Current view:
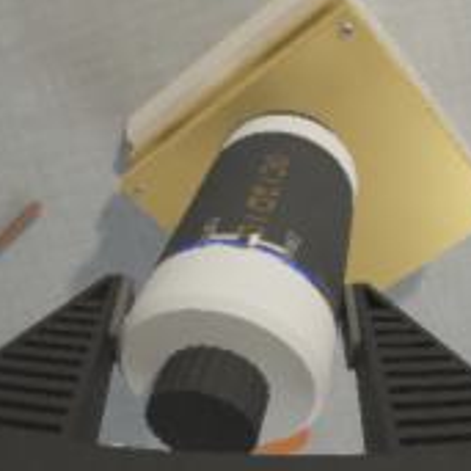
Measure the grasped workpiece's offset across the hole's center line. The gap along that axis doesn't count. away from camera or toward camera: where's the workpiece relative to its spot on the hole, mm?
toward camera, 10.9 mm

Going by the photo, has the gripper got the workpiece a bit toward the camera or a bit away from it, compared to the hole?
A bit toward the camera, 10.9 mm.

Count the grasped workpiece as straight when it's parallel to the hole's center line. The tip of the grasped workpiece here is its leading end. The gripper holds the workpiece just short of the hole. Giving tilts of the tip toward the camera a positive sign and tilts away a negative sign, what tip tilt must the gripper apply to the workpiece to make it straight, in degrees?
+2°

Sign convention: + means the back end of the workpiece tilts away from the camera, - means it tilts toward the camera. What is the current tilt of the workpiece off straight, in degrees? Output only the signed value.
-2

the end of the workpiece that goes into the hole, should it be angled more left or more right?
left

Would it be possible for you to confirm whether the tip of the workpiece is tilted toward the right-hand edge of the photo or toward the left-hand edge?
It is tilted toward the right-hand edge.

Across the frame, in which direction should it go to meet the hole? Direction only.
left

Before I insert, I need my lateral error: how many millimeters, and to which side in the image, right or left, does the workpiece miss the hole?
1.5 mm, right
